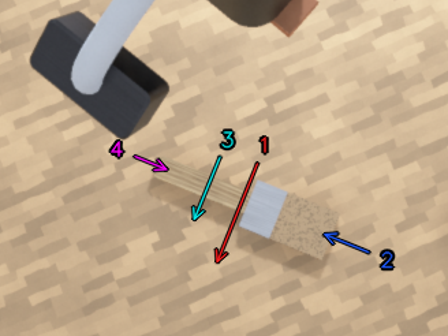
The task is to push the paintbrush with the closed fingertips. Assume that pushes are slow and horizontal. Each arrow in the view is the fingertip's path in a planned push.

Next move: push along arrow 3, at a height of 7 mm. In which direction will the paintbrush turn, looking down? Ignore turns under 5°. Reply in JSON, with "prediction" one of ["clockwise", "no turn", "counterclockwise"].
{"prediction": "counterclockwise"}

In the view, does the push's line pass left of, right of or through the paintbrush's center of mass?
Left of it

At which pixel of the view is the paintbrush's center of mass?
(254, 205)

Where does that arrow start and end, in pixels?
From (220, 157) to (194, 219)
